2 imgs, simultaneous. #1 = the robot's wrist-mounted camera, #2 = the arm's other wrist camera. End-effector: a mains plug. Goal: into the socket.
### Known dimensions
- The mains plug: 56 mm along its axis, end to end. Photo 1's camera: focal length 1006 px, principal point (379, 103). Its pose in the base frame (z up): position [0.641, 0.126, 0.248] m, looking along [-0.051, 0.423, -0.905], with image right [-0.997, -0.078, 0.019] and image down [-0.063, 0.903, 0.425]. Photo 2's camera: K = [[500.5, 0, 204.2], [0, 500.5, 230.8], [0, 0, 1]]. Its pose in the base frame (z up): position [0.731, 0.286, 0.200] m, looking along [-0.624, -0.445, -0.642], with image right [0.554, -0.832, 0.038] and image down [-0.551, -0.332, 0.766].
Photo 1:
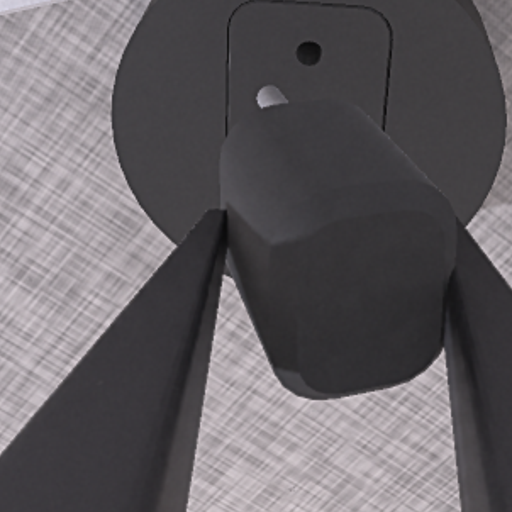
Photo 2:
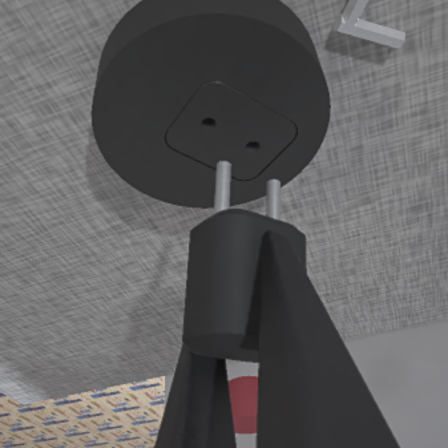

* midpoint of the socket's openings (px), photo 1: (307, 97)
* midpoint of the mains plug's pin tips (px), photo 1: (269, 146)
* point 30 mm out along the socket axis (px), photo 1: (299, 169)
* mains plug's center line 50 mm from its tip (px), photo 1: (358, 282)
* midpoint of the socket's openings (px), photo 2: (231, 135)
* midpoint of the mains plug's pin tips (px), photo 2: (249, 172)
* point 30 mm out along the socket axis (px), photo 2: (238, 198)
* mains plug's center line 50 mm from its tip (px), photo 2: (244, 334)
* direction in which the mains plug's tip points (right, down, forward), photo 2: [0.06, -0.93, 0.37]
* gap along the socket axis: 23.4 mm
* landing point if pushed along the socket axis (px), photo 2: (242, 125)
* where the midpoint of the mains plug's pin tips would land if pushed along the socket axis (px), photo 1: (278, 92)
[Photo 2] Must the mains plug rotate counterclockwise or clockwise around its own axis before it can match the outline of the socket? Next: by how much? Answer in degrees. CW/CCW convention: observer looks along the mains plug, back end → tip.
clockwise, 2.1 degrees
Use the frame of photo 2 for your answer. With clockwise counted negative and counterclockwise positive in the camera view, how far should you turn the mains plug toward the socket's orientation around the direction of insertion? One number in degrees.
-2.1°
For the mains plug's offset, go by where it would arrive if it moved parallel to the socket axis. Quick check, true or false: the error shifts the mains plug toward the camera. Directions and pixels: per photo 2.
True
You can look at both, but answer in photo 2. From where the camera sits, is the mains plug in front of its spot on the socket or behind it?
in front
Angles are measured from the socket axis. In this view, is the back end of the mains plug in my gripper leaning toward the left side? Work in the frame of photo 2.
Yes
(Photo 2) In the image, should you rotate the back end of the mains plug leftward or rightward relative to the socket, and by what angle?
Rightward, 8.0°
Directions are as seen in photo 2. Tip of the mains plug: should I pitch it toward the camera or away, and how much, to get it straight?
Away, 17.5°
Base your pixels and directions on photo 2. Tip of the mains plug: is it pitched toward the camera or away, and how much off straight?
Toward, 17.5°
